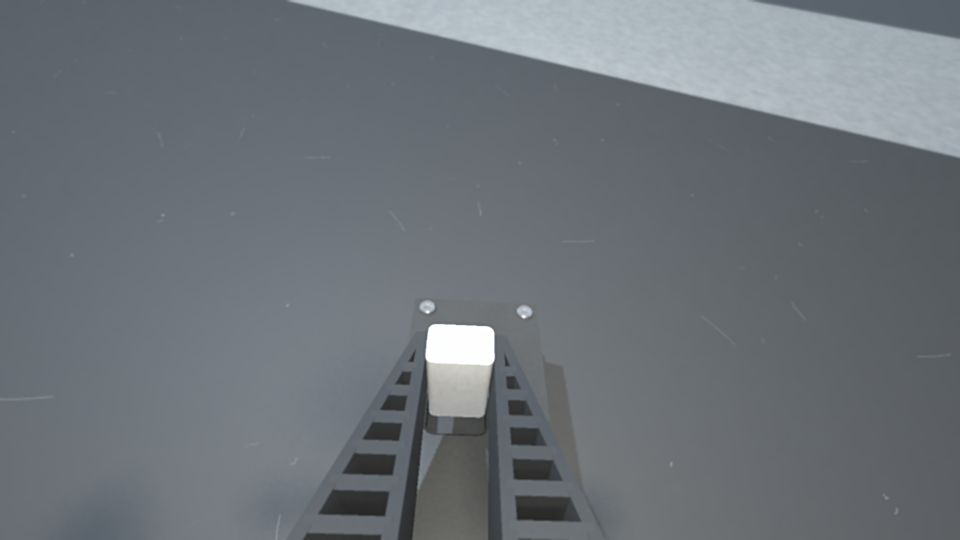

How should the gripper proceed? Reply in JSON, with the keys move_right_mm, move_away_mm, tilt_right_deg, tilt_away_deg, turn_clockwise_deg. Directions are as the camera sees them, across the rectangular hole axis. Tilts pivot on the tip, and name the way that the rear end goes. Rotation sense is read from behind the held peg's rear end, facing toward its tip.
{"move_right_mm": -0.2, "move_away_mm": -0.6, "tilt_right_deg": 0, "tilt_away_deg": 0, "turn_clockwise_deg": 0}
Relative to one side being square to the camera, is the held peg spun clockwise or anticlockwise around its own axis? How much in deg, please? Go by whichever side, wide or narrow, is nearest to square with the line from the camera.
0°
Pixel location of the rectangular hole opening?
[456, 411]
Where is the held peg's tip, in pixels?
[457, 398]
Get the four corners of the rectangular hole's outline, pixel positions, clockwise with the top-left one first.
[428, 390], [486, 393], [486, 433], [424, 431]
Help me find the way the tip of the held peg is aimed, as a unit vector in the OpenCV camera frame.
[-0.06, 0.70, 0.71]
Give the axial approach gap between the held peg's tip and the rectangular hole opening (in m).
0.008 m
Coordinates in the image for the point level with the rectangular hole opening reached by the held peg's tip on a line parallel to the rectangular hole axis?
[457, 409]
